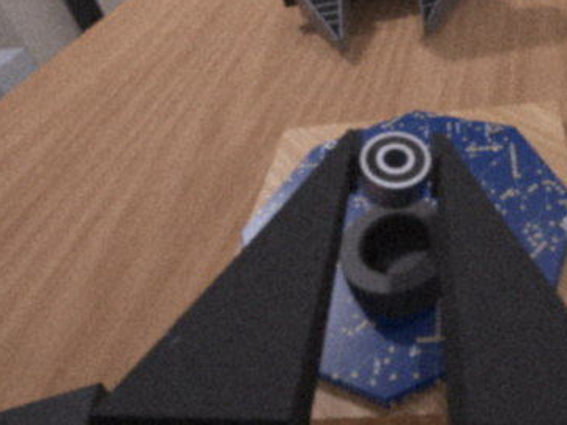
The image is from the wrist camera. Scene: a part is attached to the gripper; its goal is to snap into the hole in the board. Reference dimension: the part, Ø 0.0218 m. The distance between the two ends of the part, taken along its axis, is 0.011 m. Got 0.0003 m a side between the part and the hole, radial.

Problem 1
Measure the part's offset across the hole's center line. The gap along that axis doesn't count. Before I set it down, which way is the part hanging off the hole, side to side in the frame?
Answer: Right
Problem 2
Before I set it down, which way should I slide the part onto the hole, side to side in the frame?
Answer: Left
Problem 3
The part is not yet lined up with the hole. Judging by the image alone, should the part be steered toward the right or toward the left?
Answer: Toward the left
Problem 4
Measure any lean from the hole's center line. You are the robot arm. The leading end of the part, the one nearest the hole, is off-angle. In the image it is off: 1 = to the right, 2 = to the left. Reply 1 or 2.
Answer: 2
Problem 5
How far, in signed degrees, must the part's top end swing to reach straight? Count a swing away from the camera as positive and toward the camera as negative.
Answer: +11°
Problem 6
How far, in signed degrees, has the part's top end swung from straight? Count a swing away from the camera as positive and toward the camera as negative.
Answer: -11°
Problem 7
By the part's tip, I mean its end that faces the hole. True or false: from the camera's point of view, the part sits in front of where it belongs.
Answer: False
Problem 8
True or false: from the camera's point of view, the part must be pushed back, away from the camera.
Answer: False
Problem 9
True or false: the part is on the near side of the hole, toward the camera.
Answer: False
